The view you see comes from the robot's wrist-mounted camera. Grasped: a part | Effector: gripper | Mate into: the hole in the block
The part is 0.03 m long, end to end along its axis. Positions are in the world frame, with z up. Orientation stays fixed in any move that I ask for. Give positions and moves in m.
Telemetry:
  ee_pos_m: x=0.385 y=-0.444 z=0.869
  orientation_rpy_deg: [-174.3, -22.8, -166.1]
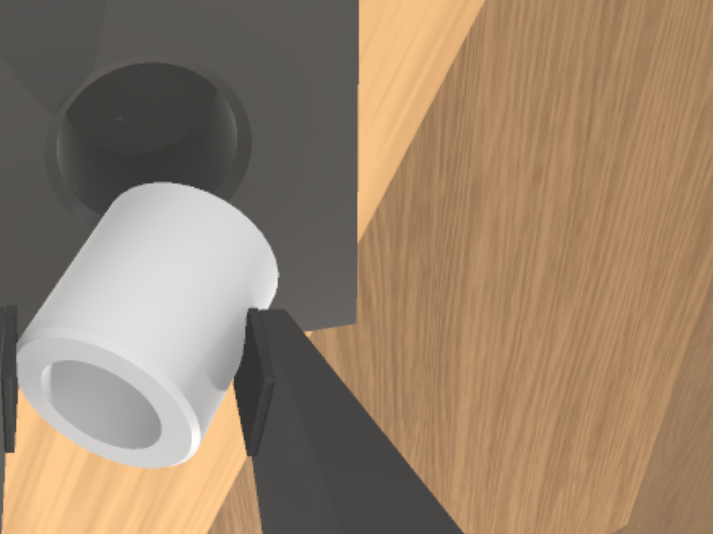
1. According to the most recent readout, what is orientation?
[-174.3, -22.8, -166.1]

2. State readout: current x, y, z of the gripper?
x=0.385 y=-0.444 z=0.869
